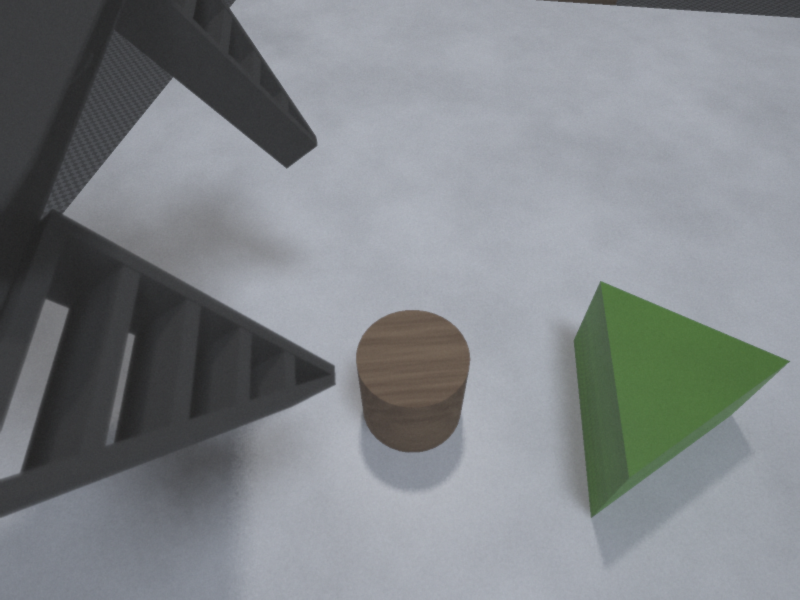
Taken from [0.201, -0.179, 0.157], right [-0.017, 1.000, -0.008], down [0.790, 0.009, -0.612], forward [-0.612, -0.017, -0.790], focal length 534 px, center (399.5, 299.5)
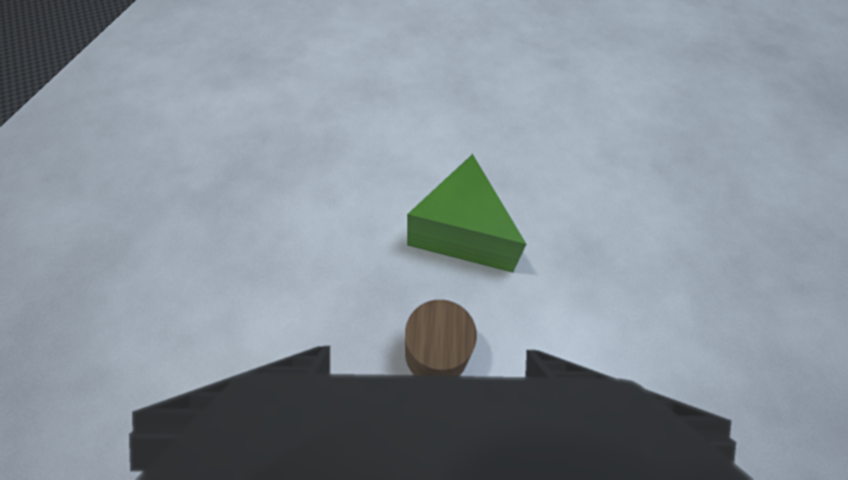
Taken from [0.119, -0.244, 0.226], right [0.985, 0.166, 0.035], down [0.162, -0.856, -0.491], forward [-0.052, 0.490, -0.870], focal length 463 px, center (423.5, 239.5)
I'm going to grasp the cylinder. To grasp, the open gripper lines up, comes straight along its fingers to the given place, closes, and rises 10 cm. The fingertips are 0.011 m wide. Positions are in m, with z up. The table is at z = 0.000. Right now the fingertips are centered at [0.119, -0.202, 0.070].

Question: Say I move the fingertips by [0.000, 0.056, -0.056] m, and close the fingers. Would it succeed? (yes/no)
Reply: no
